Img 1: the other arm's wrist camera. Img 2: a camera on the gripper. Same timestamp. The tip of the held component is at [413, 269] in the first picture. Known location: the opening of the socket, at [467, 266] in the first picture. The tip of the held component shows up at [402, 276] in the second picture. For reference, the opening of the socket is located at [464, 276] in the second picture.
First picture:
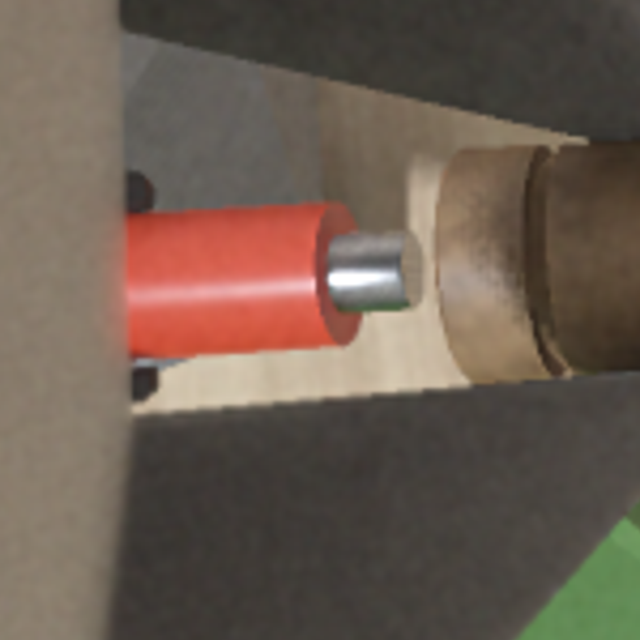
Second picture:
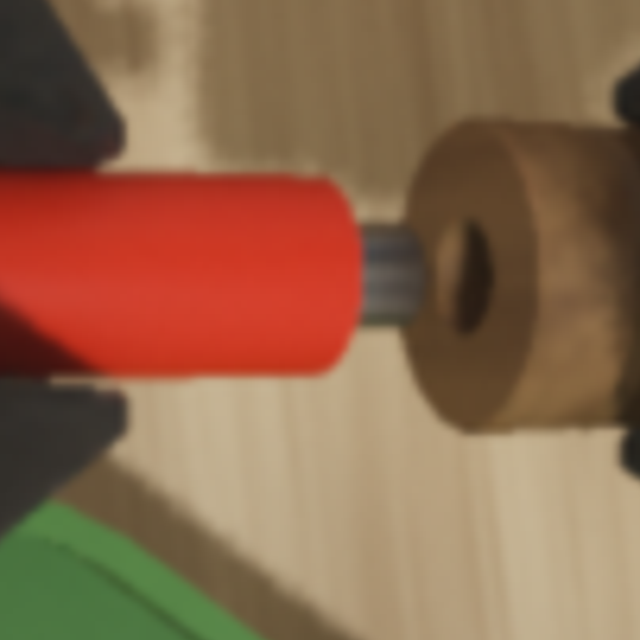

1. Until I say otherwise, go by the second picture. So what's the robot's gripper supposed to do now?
It's lined up and straight, so guide it straight in.
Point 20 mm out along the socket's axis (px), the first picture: [202, 282]
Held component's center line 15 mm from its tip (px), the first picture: [213, 282]
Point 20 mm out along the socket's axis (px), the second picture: [146, 274]
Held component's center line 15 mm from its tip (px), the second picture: [160, 274]
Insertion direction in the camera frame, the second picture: [0.77, 0.01, 0.64]
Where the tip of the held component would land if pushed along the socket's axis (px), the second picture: [464, 276]
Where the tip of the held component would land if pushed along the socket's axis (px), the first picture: [467, 266]
